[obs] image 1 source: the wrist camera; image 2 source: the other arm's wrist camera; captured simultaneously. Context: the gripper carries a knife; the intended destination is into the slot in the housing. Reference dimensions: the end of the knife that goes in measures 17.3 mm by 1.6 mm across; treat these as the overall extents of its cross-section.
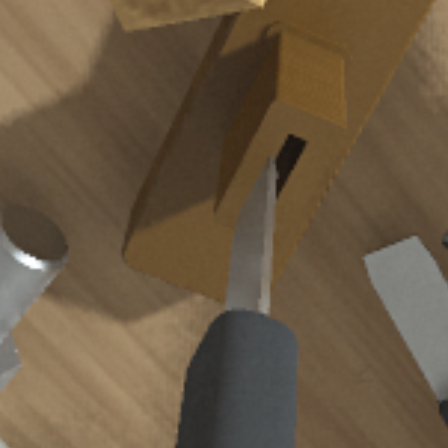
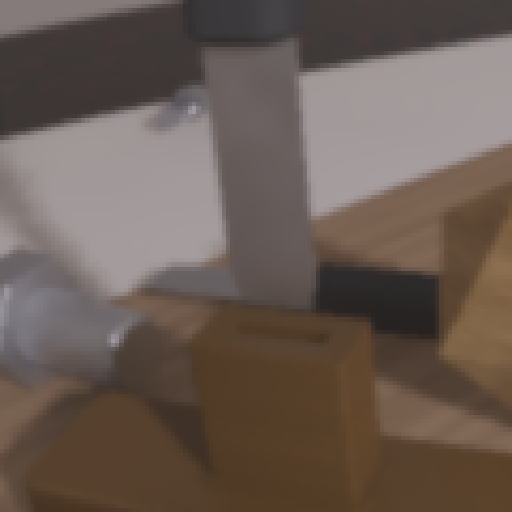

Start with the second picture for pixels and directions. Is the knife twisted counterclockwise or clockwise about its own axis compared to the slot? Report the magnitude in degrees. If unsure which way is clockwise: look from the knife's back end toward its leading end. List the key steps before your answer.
Across its leading end, its midline runs from (242, 301) to (312, 309)
Matched to the slot, that would run from (242, 301) to (312, 309)
So it's rolled about 0°
=> 0 deg
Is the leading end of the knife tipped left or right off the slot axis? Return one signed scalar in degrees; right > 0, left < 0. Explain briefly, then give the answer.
Leading end at (276, 305)
50 mm back along its center line: (248, 50)
If it were straight, that would be at (247, 50)
The difference has a component of 0.6 px right
At about 5.84 px/mm, that's 0.6 / 5.84 = 0.1 mm
Its back end leans asin(0.1 / 50) = 0° that way
=> 0
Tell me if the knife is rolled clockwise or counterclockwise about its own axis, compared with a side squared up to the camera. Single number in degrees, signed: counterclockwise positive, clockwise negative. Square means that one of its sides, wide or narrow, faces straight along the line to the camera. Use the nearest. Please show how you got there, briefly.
Across its leading end, its midline runs from (242, 301) to (312, 309)
Square to the camera, that would run from (238, 310) to (315, 300)
So it's rolled about 27° clockwise
=> -27
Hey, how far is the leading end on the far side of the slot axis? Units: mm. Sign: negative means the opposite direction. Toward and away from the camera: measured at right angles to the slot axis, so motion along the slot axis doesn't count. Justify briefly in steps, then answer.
The second picture: leading end at (276, 305), slot at (278, 332)
The first picture: leading end at (256, 184), slot at (277, 176)
Let g be the gap along the axis, d the offset away from the second picture's camera, and s the offset to the right in the second picture
s ≈ 0.2 mm
In the second picture it looks 5.1 mm out along the axis: 0.87 g + 0.49 d = 5.1
In the first picture it looks -4.2 mm across the axis (right is positive): -1.0 d - 0.1 s = -4.2
Solving: g = 3.5 mm, d = 4.2 mm
=> +4.2
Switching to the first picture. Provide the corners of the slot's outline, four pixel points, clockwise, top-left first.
(289, 133), (308, 141), (267, 217), (248, 209)
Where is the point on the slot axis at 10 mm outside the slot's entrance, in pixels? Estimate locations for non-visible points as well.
(276, 202)
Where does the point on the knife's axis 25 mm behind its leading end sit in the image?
(250, 256)
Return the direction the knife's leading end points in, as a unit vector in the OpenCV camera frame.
[0.00, -0.48, 0.88]
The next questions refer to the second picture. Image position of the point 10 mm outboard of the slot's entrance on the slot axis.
(272, 285)
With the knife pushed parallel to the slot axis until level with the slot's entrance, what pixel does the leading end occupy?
(278, 321)
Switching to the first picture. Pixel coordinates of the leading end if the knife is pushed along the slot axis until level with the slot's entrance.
(257, 175)
